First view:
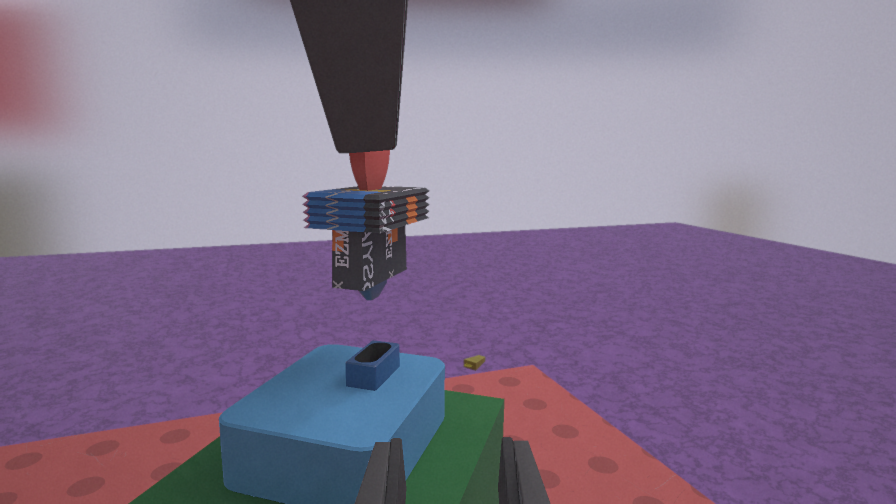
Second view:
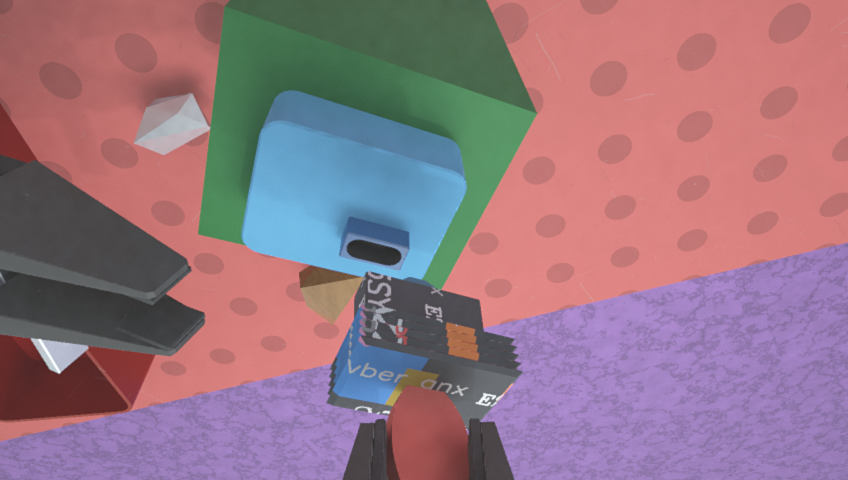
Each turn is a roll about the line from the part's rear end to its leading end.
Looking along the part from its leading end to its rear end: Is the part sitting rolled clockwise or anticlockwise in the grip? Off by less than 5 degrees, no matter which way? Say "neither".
Anticlockwise
